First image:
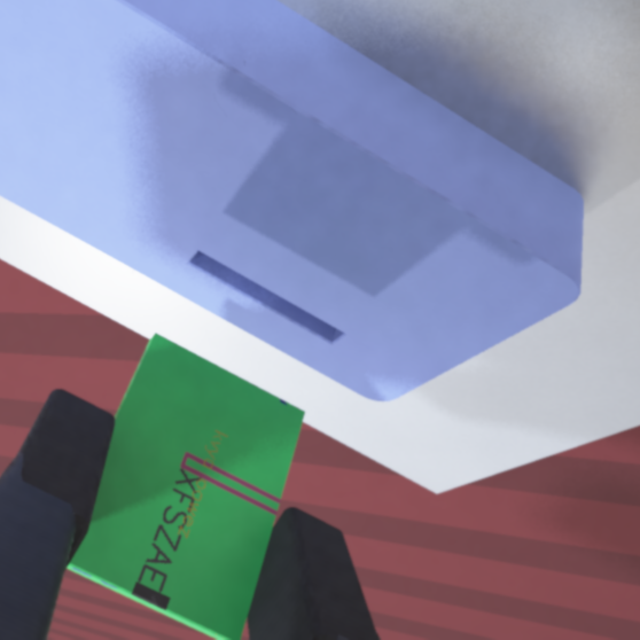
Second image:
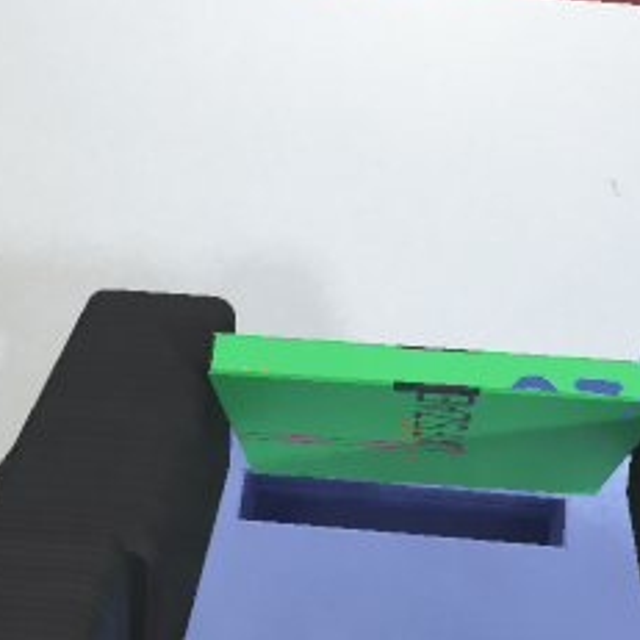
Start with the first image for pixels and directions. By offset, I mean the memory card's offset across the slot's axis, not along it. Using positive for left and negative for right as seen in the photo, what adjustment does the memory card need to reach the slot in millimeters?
-1.4 mm
